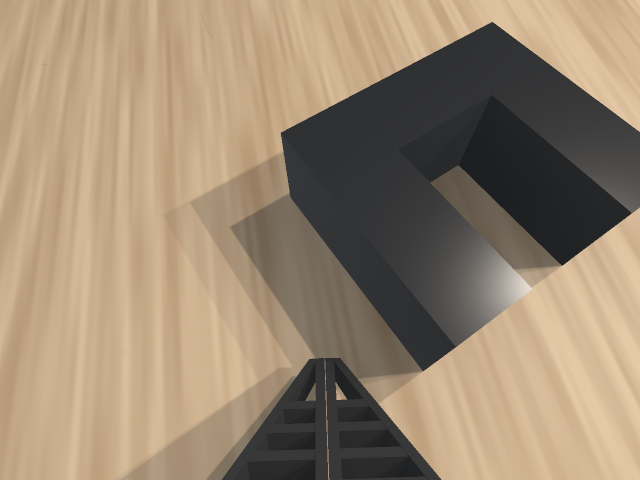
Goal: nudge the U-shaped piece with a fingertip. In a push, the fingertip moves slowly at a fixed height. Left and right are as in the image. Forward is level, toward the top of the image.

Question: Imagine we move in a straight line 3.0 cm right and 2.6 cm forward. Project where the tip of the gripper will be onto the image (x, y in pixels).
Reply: (428, 273)

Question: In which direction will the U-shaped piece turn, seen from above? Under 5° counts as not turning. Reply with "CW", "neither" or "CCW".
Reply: CCW
